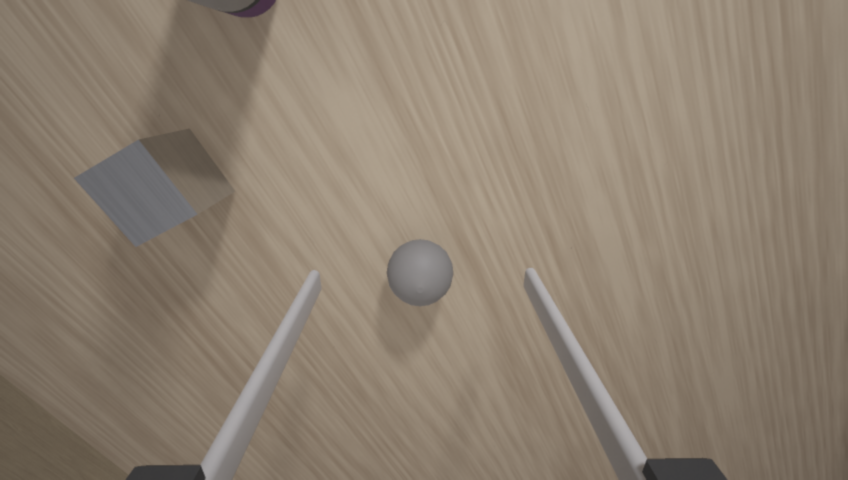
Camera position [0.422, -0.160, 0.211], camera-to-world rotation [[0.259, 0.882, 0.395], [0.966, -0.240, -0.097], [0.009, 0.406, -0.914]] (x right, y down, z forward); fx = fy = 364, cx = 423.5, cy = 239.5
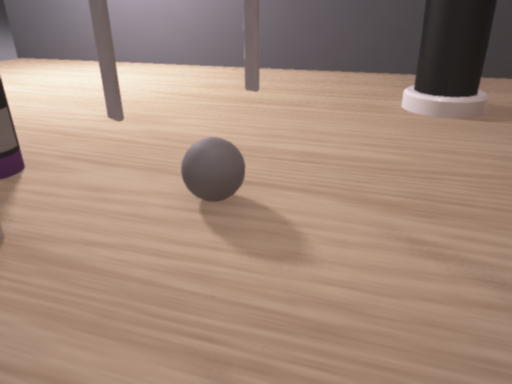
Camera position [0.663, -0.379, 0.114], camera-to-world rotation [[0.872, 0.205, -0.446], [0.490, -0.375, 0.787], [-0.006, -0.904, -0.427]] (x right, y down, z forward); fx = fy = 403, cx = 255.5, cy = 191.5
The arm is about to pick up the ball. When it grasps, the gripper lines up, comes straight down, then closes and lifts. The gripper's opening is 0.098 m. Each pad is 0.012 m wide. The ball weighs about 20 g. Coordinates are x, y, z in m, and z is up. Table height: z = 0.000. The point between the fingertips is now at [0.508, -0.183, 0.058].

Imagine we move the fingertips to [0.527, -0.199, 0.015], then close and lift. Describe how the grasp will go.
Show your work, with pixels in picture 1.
Open fingertips: [325, 277] and [484, 275]
Their height above the table: 0.015 m
Way in: clear.
The fingers overlap it by 0.024 m from their tips.
Width at the pads: 0.039 m
Once gripped, the pads press on it about 10° from head-on.
Weight: about 20 g
Center of mass: [420, 272], 0.005 m horizontally from the middle of where it's gripped
The pads can hold that.
Answer: It's held firmly, and lifts cleanly.
